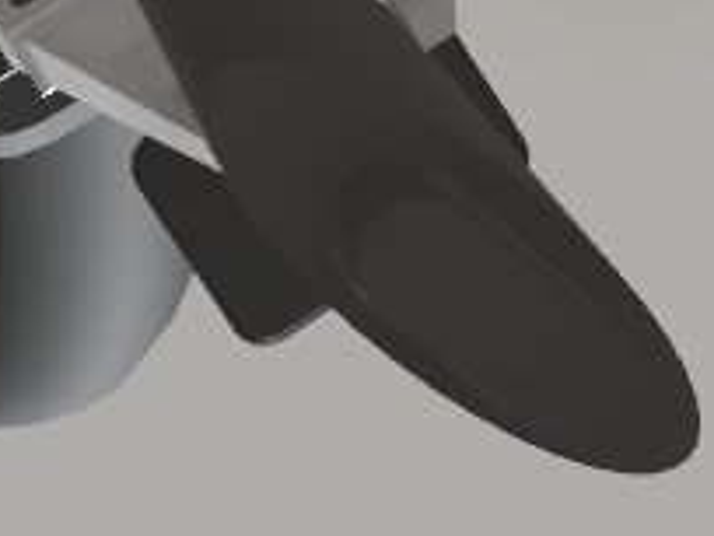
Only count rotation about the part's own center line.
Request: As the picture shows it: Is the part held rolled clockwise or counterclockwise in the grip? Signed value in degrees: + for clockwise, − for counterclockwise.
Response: -19
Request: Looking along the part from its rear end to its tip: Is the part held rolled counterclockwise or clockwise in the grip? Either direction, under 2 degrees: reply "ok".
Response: clockwise
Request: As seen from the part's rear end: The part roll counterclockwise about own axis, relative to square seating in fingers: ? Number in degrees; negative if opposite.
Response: -19
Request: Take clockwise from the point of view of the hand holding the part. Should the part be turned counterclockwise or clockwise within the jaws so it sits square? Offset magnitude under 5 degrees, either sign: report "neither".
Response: counterclockwise
